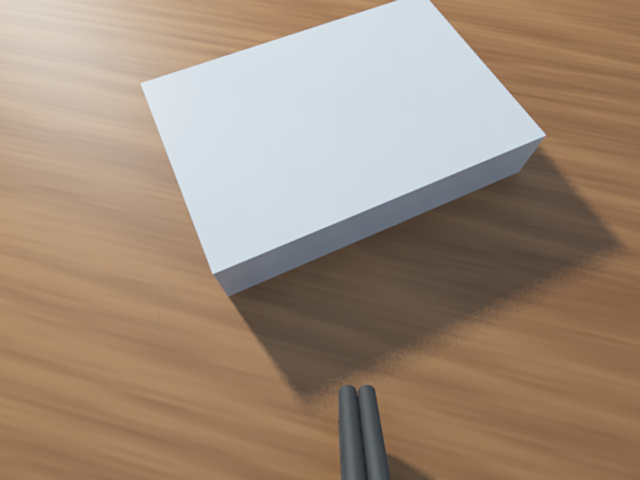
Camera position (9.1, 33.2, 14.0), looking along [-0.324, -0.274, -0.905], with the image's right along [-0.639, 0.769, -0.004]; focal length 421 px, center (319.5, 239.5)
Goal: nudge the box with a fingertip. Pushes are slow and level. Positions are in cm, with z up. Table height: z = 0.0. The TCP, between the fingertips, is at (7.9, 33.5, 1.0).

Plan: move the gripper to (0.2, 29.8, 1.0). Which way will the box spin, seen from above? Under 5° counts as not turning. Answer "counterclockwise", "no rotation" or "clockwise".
counterclockwise

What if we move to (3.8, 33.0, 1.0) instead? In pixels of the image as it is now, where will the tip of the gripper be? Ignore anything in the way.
(422, 292)
